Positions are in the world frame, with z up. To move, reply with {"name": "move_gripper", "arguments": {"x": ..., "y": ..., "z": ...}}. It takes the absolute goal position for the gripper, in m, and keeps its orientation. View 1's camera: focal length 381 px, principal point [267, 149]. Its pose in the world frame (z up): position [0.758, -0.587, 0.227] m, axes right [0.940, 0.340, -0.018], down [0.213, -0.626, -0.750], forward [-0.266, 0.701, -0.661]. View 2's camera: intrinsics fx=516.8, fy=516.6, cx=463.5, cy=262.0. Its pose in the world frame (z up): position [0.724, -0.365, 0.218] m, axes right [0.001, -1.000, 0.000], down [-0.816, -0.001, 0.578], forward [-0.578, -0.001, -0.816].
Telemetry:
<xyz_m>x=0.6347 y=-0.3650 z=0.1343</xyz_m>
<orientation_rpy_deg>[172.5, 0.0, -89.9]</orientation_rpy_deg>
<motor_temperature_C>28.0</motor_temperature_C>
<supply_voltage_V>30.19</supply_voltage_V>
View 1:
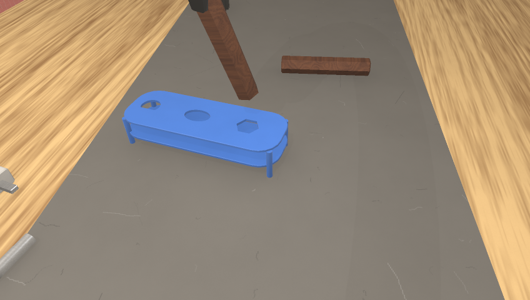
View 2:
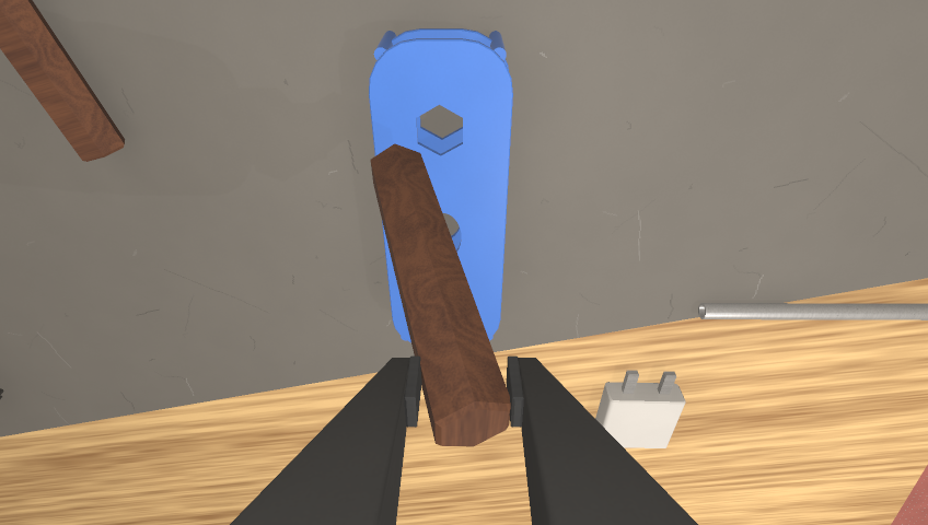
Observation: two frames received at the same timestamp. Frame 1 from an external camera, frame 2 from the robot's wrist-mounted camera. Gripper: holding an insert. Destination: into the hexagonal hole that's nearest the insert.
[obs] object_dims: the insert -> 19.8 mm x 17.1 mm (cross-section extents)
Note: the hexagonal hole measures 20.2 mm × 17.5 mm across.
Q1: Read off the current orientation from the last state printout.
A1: [172.5, 0.0, -89.9]

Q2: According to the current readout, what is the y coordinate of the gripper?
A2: -0.3650
